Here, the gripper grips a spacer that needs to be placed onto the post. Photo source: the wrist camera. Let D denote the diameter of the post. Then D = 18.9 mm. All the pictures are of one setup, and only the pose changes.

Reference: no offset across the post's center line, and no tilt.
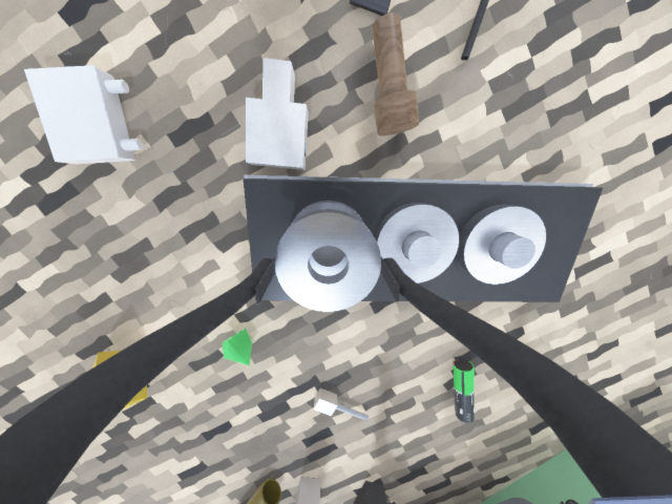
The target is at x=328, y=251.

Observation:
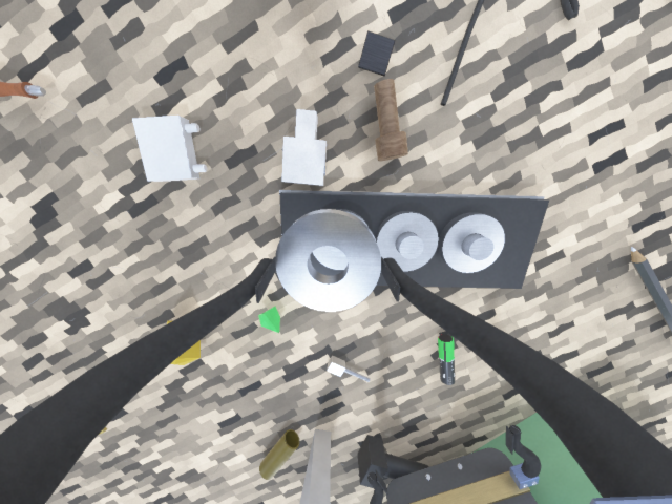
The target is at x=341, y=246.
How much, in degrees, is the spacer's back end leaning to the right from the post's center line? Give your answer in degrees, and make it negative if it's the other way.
-3

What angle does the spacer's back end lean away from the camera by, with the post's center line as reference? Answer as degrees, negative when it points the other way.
0
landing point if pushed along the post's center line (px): x=331, y=229

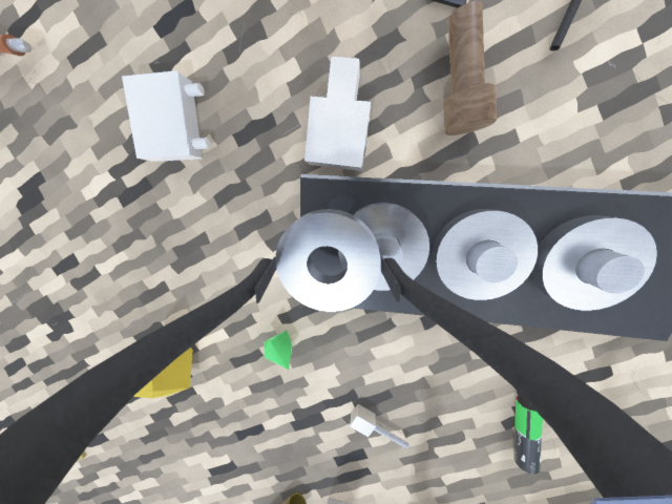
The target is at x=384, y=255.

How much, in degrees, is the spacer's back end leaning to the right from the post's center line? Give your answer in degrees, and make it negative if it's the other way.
1

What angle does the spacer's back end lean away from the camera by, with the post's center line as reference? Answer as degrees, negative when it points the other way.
3
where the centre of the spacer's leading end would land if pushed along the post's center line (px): x=331, y=255

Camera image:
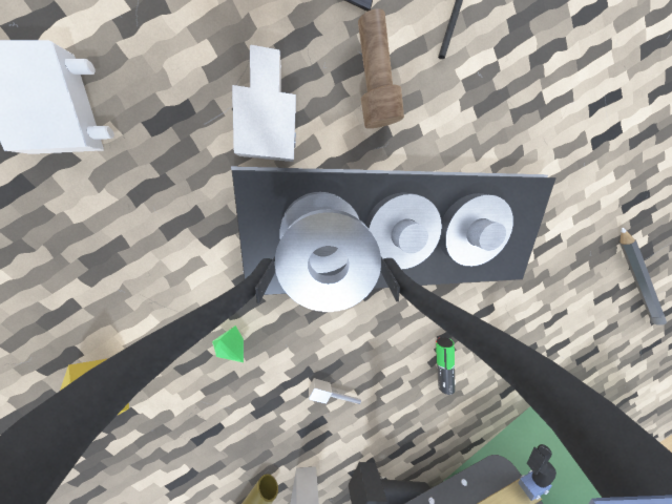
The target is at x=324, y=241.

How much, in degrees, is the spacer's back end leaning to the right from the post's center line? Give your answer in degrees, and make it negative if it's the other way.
-7

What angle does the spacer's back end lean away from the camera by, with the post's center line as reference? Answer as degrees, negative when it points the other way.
-3
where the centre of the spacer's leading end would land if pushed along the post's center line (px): x=324, y=248

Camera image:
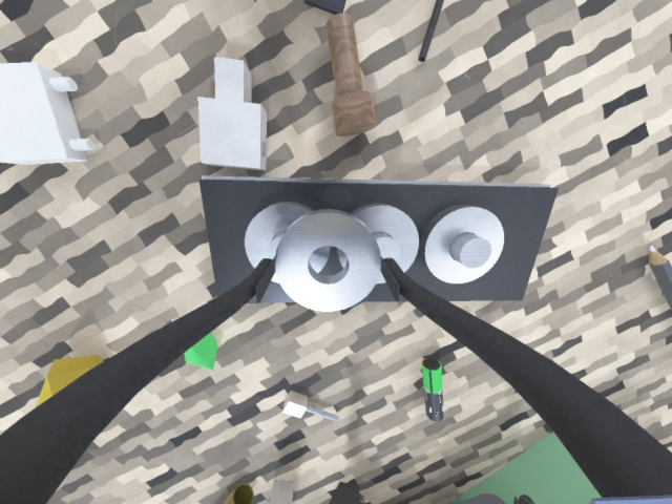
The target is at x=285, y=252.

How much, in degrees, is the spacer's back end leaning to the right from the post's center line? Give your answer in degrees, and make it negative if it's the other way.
-2
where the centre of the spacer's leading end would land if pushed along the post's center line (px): x=327, y=251

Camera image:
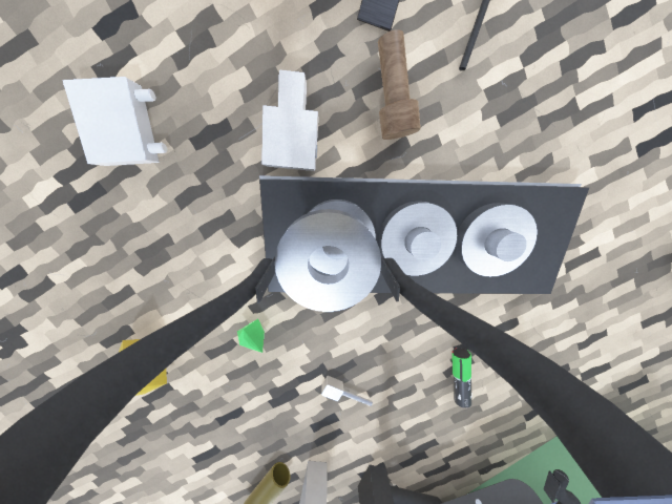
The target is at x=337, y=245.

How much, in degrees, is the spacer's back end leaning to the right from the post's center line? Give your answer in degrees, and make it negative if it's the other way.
0

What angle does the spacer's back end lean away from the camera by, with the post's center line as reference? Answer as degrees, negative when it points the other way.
0
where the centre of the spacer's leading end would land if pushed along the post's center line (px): x=328, y=244
